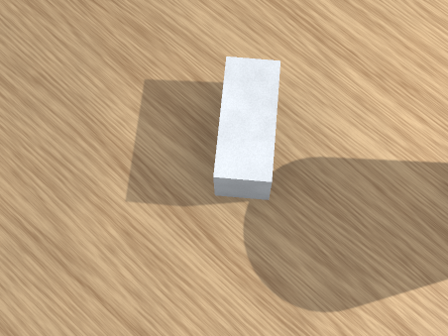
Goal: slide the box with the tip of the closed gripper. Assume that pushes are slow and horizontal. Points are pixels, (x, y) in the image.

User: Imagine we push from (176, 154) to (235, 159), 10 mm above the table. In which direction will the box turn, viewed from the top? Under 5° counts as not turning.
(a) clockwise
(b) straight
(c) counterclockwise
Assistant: c
